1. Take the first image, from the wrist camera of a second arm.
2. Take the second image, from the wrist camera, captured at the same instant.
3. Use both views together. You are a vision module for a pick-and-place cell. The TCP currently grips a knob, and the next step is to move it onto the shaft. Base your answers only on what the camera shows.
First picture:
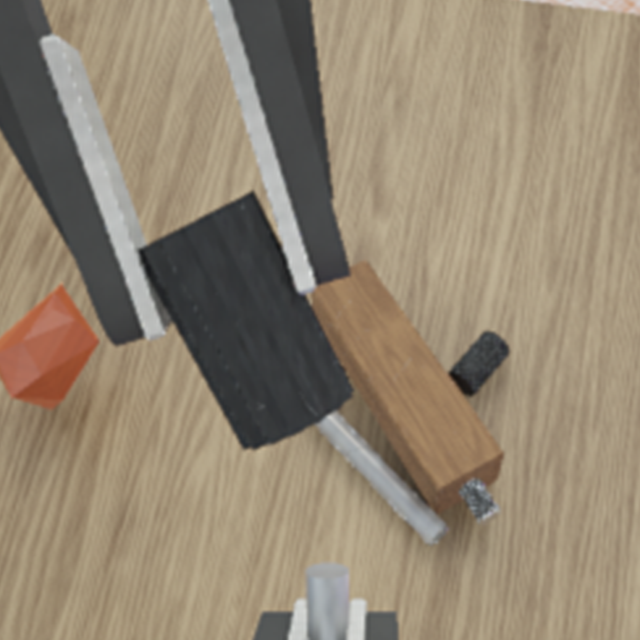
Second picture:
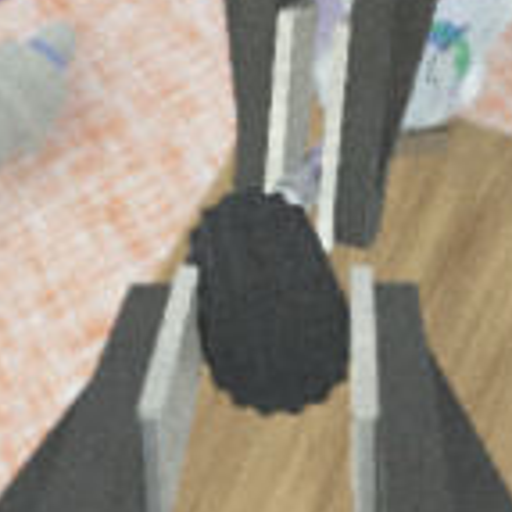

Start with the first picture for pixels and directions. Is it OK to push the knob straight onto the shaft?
No. Tilt the knob's tail end 25.7° right, pivoting on its leading end. Shift the knob 3 mm right and 2 mm farther from the camera. Then slide it straight on.

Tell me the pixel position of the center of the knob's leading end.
(297, 419)

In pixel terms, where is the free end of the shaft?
(327, 570)

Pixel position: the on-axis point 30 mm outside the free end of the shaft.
(322, 316)

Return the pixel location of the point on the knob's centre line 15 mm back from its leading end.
(233, 295)

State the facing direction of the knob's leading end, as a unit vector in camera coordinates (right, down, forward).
[0.43, 0.84, 0.34]

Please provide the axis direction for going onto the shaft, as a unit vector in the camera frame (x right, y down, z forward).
[0.00, 0.94, 0.35]

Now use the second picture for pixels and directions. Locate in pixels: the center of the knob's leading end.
(252, 250)

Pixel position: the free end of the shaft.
(281, 208)

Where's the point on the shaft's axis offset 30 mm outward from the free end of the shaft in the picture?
(185, 303)

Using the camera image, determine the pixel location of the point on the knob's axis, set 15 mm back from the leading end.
(269, 308)

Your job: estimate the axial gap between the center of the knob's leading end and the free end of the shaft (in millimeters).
19

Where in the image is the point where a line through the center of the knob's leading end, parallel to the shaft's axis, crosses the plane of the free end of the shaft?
(306, 195)

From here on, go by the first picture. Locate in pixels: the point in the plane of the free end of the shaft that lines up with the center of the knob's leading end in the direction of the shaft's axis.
(302, 577)

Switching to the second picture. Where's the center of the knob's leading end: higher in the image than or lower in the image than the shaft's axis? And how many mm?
2 mm higher
